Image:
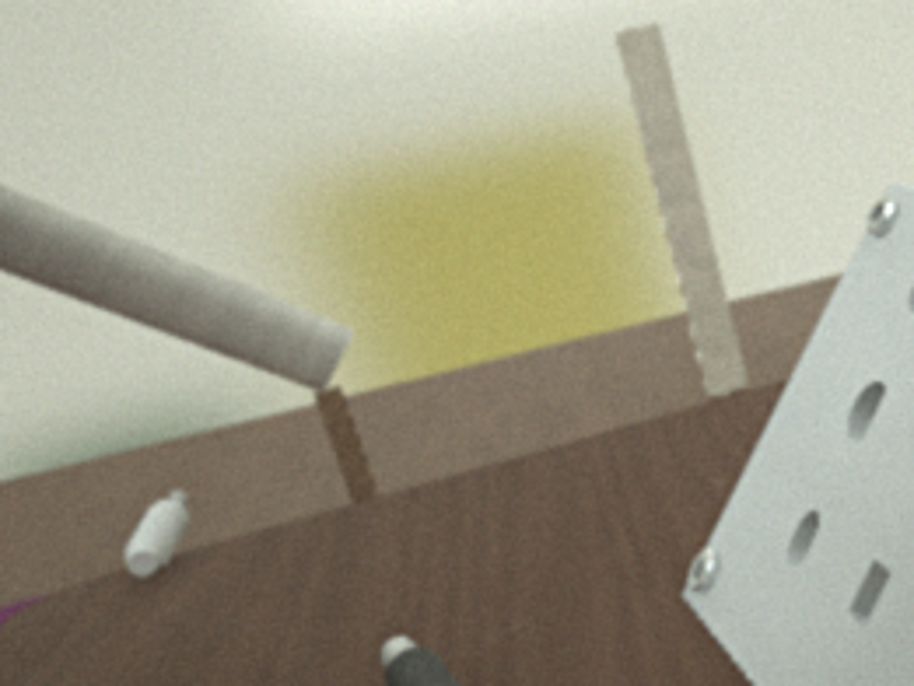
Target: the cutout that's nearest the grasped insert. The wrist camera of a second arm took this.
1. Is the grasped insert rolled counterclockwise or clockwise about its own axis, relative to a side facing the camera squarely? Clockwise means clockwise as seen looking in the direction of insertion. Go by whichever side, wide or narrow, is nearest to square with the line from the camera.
Clockwise
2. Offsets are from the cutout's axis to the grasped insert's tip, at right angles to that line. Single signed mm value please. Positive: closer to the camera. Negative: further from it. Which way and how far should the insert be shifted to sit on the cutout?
2
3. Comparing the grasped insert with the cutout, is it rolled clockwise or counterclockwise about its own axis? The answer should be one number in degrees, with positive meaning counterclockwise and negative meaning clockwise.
0
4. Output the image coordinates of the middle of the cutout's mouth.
(803, 537)
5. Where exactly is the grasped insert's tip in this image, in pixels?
(337, 361)
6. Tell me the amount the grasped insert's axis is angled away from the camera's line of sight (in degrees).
84
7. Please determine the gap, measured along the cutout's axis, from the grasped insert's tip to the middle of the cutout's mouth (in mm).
55
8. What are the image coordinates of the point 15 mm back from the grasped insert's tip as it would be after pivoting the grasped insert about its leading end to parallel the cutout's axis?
(174, 295)
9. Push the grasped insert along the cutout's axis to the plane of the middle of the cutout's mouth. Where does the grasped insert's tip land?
(792, 545)
